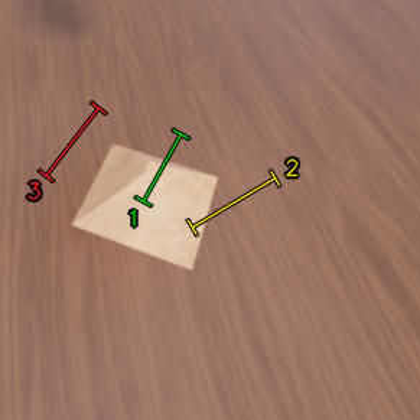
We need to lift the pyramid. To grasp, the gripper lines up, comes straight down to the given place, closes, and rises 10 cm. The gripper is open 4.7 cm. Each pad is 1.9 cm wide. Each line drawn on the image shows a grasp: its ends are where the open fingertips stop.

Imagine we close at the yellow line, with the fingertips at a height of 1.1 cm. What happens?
A finger hits the pyramid on the way in.
